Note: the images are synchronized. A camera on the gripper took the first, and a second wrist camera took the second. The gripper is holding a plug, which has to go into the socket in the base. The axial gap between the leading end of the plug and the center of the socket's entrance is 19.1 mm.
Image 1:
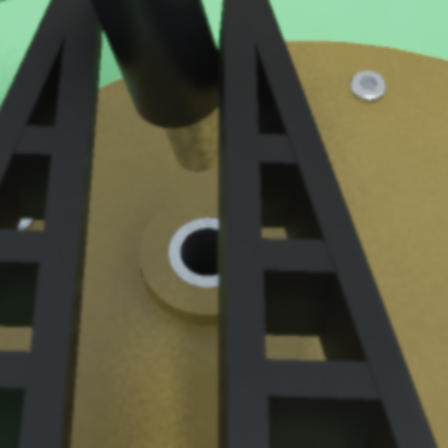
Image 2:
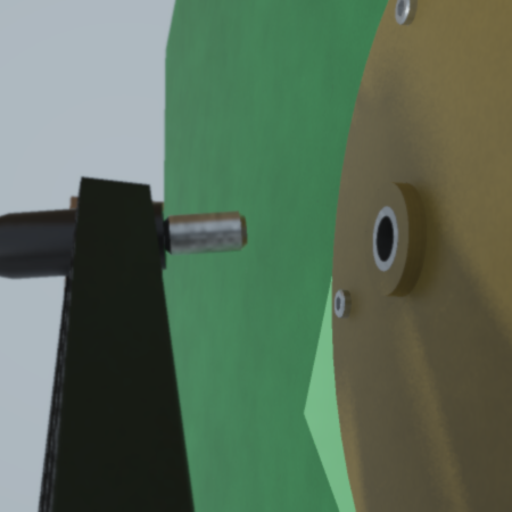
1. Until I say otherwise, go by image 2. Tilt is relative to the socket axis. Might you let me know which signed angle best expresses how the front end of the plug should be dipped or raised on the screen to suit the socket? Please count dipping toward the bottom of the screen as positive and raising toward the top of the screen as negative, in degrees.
+7°

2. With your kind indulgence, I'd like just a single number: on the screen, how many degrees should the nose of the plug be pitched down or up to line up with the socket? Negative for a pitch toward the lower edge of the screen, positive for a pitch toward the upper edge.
-7°

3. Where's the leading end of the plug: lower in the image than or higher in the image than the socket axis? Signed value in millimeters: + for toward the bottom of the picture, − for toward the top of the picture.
0.0

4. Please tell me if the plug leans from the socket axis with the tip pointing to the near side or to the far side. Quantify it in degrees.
7° to the near side

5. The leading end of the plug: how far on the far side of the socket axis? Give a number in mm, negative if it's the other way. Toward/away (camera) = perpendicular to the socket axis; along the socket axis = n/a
0.2
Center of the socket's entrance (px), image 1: [207, 252]
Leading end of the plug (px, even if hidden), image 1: [202, 153]
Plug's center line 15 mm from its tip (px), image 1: [170, 62]
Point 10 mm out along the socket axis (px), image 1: [206, 203]
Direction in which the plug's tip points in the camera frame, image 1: [0.21, 0.66, 0.72]
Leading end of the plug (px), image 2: [245, 230]
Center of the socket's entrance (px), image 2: [385, 238]
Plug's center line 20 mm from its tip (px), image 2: [98, 240]
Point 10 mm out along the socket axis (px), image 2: [312, 234]
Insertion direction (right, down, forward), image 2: [1.00, 0.06, 0.05]
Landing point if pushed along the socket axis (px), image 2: [384, 239]
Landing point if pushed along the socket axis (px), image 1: [206, 251]
